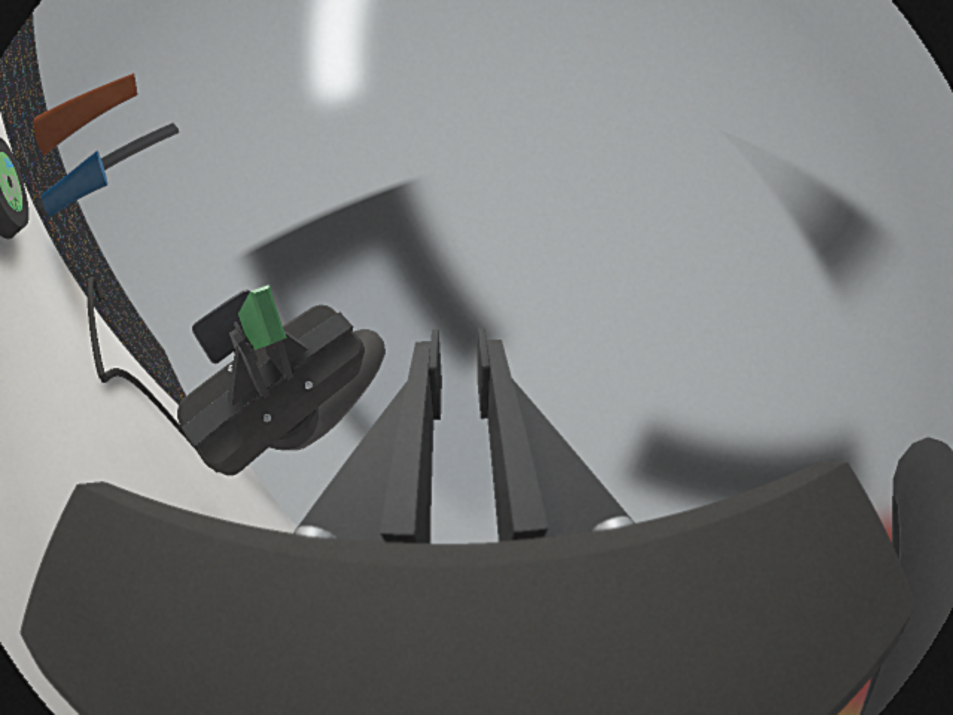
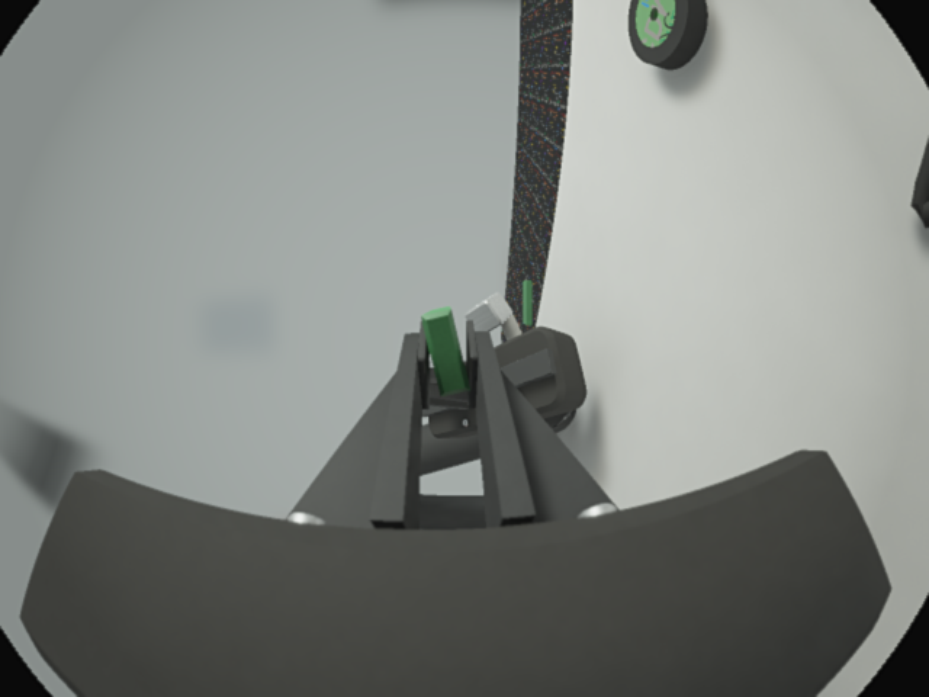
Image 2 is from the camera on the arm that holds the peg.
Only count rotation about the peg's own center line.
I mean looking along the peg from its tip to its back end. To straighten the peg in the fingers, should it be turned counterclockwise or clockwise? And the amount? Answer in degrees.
12° counterclockwise
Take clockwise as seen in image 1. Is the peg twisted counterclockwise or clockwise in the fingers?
clockwise
